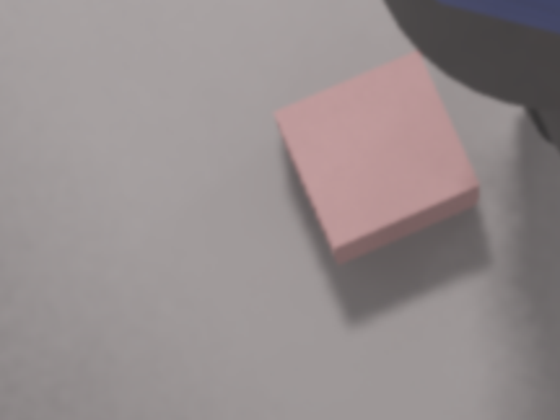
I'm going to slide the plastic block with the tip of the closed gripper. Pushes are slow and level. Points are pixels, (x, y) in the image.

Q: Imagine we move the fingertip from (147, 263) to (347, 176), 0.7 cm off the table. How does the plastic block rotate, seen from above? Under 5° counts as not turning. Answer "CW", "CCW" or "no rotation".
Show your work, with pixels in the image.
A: In the image, it goes mostly right.
The center of mass is at (377, 158).
The push's line passes through the center of mass.
Pushing right, through the center of mass, slides it with almost no turn.
Answer: no rotation
